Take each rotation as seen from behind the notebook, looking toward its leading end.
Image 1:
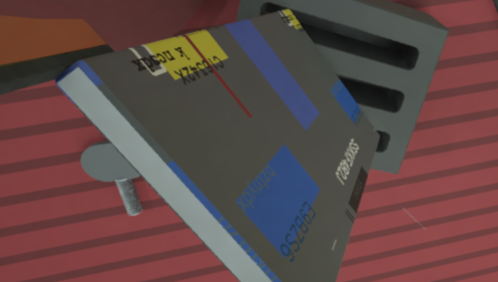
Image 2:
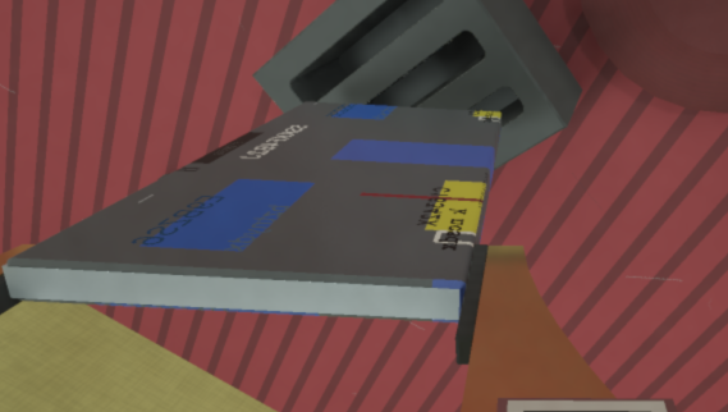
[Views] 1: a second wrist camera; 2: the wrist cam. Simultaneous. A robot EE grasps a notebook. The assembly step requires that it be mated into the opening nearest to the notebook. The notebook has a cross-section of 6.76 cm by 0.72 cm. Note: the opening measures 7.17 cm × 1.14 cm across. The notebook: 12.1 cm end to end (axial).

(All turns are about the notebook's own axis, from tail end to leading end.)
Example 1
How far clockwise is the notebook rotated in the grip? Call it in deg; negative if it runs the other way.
+3
